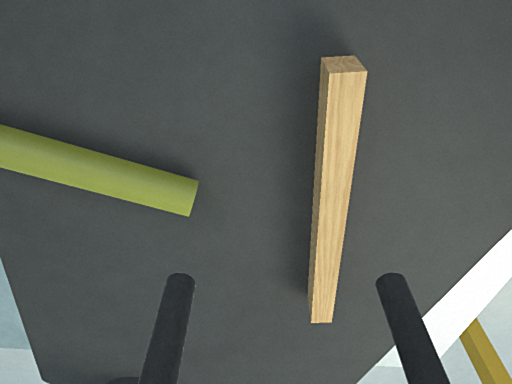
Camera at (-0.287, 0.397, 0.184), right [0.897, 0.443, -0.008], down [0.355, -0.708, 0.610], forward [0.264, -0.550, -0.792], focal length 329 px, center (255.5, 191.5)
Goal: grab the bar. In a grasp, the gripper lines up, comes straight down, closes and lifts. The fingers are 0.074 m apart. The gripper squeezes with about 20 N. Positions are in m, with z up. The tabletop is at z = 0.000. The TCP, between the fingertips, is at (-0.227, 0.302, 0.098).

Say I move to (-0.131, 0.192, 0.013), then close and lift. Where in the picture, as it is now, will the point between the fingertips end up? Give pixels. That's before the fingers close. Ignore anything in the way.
(312, 301)

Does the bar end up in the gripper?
Yes.

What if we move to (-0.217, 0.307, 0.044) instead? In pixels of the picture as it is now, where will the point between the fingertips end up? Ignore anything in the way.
(299, 198)

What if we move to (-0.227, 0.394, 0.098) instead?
(458, 82)

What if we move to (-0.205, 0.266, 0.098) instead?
(288, 333)

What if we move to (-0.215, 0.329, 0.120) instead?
(363, 299)

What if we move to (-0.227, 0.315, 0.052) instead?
(291, 190)

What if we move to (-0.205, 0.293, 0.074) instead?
(313, 263)

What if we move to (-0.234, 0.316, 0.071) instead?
(284, 209)
